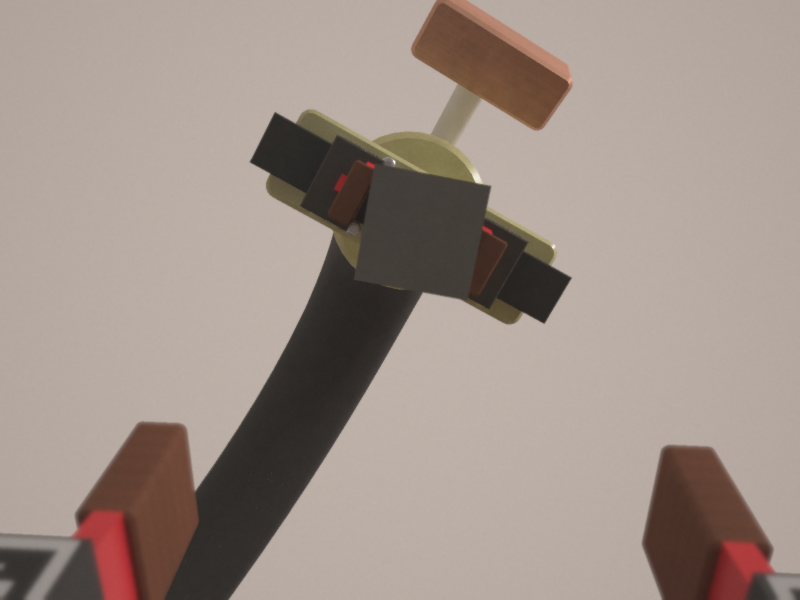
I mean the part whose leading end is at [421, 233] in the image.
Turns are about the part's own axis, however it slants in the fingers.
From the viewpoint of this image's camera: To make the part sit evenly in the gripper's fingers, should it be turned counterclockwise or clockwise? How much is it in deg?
Clockwise, 18°
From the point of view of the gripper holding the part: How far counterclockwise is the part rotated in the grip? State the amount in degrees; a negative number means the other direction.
-18
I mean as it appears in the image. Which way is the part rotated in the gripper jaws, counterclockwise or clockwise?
Counterclockwise
